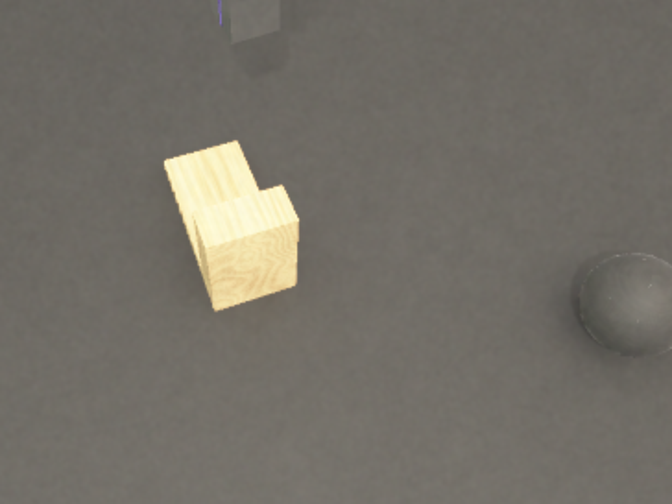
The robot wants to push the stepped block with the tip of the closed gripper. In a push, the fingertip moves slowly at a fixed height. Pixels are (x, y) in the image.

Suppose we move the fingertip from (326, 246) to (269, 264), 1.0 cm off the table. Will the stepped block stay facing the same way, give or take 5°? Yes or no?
No

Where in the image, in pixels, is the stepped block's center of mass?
(236, 232)

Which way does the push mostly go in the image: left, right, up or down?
left
